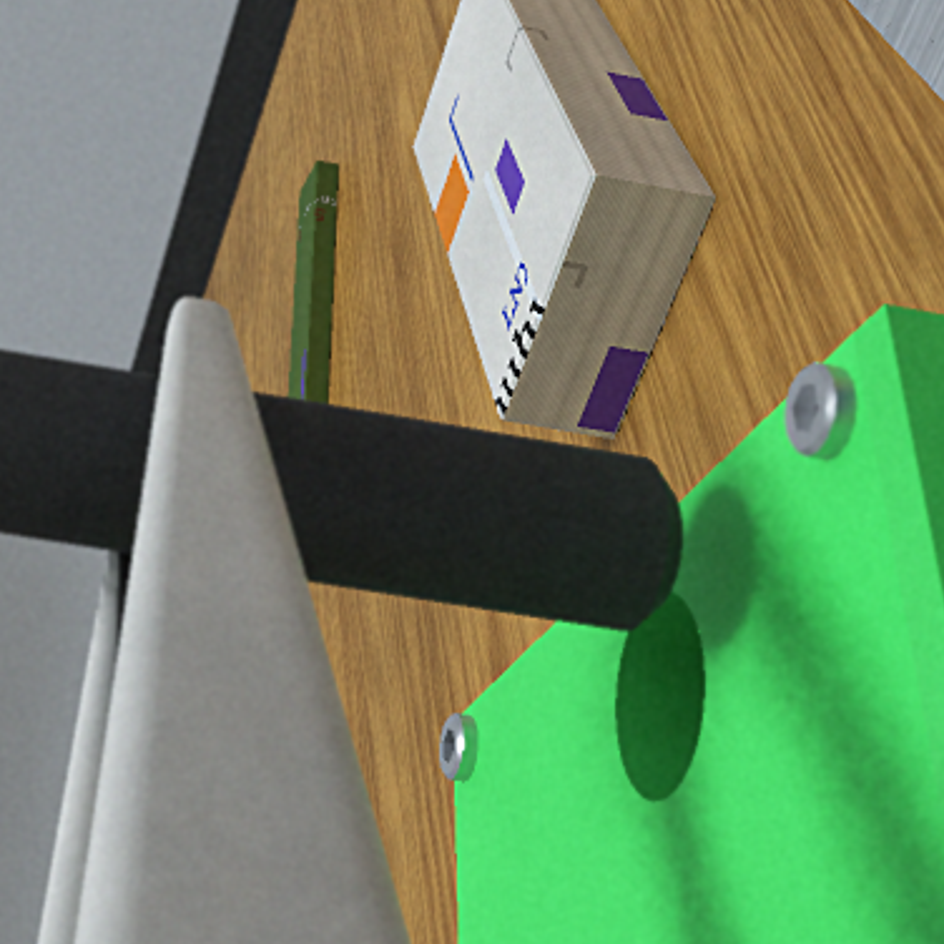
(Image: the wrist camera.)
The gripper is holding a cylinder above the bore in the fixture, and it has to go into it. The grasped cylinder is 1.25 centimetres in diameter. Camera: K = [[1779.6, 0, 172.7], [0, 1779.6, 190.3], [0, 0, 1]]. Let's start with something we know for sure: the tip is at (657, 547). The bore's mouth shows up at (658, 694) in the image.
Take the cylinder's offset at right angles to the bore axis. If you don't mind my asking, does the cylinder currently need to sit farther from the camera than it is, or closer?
farther
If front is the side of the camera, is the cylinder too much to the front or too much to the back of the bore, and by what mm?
Too much to the front, 8 mm.
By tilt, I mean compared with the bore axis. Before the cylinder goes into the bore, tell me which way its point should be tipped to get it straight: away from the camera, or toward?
Away
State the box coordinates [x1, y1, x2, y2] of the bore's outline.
[615, 590, 704, 800]
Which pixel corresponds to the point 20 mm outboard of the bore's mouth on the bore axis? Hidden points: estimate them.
(405, 656)
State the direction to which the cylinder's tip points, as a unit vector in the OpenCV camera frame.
[0.98, 0.17, 0.09]
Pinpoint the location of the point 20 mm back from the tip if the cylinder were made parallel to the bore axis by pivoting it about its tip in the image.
(391, 504)
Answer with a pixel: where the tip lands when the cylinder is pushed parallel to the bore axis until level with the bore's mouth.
(721, 557)
